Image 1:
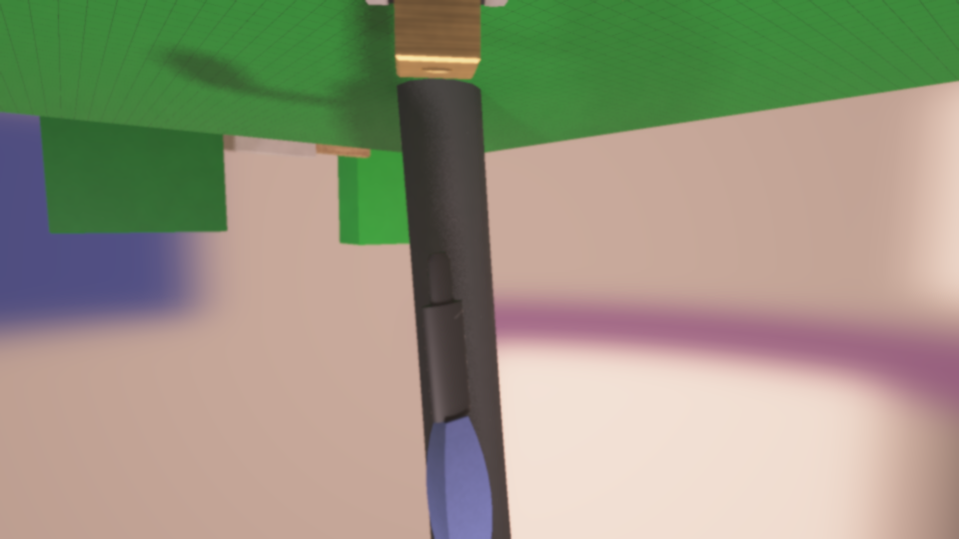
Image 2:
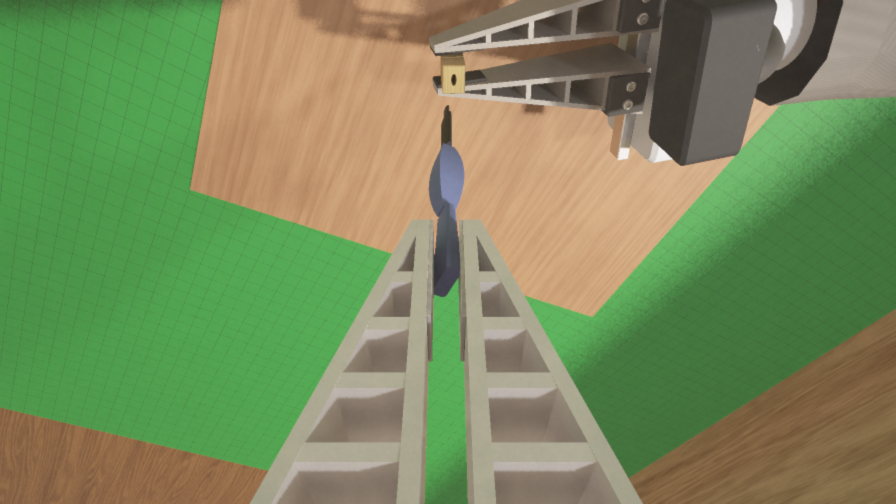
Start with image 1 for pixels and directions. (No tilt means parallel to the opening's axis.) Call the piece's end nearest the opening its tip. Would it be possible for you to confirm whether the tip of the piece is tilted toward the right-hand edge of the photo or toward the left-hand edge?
It is tilted toward the left-hand edge.
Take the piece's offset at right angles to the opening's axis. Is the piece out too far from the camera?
Yes
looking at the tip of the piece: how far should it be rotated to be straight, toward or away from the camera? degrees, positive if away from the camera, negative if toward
+3°
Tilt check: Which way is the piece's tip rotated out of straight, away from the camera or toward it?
The tip is rotated 3° toward the camera.
